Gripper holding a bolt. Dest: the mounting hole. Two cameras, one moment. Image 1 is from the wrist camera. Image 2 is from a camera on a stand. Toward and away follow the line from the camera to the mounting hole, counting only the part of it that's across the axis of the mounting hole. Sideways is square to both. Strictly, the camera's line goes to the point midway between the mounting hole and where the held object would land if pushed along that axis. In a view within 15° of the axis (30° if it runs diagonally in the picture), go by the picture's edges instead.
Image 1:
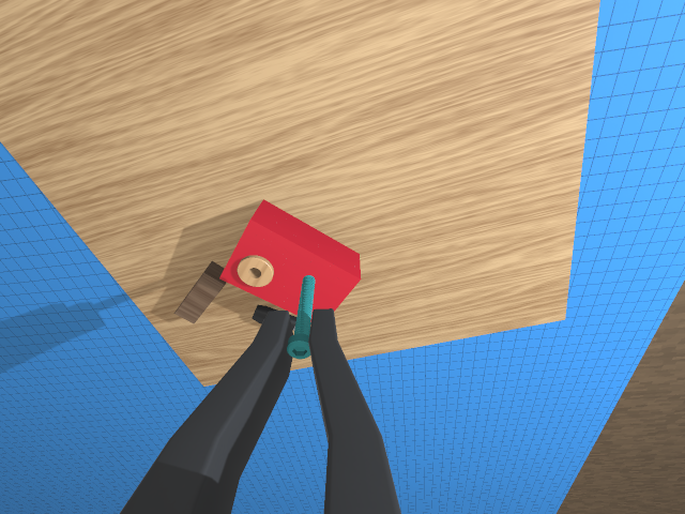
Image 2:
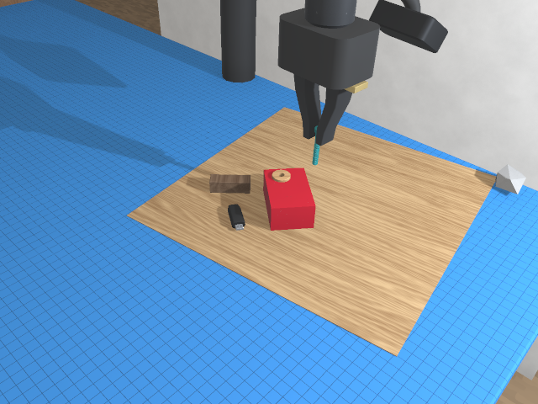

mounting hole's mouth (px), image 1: [254, 273]
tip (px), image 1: [308, 279]
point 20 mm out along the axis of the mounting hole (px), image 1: [244, 294]
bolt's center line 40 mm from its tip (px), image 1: [300, 344]
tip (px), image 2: [314, 163]
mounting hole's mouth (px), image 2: [281, 174]
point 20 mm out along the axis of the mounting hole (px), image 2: [282, 159]
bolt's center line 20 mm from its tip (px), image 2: [316, 147]
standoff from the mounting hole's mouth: 27 mm
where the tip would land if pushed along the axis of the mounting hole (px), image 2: [313, 184]
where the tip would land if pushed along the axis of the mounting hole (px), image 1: [314, 251]

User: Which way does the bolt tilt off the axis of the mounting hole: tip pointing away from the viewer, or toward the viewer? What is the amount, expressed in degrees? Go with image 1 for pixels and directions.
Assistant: away, 1°

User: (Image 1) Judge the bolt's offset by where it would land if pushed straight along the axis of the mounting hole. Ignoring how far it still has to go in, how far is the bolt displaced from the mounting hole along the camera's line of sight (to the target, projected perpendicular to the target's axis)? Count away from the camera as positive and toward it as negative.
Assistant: -26 mm

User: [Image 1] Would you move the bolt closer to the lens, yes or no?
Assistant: No

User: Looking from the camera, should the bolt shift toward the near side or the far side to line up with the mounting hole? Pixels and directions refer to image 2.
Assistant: Far side

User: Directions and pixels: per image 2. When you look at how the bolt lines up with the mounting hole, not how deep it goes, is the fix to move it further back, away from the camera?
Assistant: Yes
